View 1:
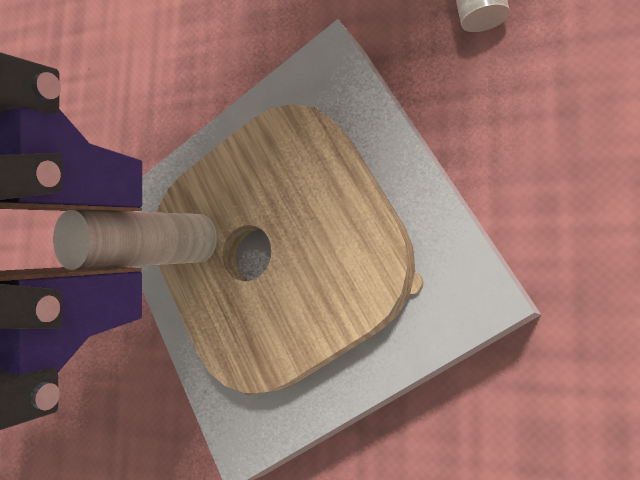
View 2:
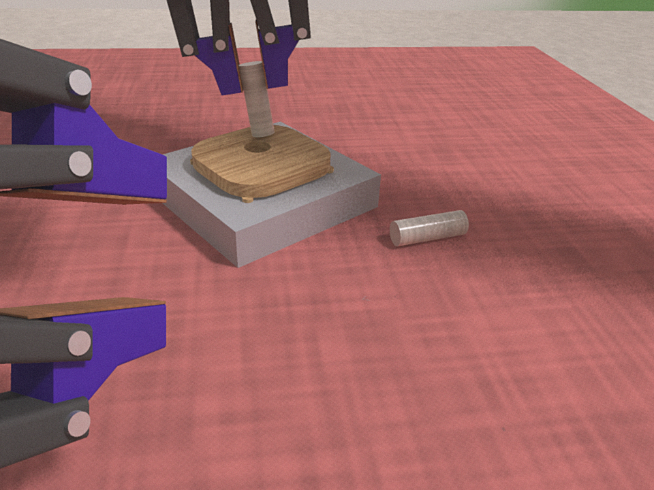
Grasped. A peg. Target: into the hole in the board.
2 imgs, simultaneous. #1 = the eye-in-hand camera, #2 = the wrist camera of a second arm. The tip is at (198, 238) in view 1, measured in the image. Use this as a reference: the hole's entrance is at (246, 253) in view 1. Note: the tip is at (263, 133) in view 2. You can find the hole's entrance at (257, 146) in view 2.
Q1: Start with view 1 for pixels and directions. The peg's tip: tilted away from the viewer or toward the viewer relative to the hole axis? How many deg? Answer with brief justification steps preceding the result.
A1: If it were straight, the peg would be seen about 36° from end-on
It's seen about 44° from end-on
Its back end leans 44 - 36 = 8° away from the viewer, so its tip points toward the viewer
Answer: 8 degrees toward
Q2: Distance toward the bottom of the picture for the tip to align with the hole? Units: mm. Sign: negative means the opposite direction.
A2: 0.9
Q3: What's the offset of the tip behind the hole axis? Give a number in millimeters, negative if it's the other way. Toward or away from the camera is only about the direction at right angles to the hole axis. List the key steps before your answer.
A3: View 1: tip at (198, 238), hole at (246, 253)
View 2: tip at (263, 133), hole at (257, 146)
Let g be the gap along the axis, d the offset away from view 1's camera, and s the offset downward in view 1
s ≈ -0.9 mm
In view 1 it looks 12.0 mm out along the axis: 0.52 g + 0.85 d + 0.01 s = 12.0
In view 2 it looks 6.7 mm out along the axis: 0.91 g + 0.41 d + 0.08 s = 6.7
Solving: g = 1.5 mm, d = 13.2 mm
Answer: 13.2
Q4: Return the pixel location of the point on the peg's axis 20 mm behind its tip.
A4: (132, 239)
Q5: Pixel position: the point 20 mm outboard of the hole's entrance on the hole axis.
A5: (196, 241)
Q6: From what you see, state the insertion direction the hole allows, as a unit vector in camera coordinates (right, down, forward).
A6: [0.41, 0.15, 0.90]
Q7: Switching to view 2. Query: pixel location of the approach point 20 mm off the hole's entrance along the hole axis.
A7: (255, 108)
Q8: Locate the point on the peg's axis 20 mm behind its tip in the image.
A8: (256, 94)
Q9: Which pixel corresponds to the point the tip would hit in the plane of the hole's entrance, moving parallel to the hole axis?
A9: (263, 136)
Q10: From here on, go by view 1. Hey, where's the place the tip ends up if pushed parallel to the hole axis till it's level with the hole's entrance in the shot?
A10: (202, 238)
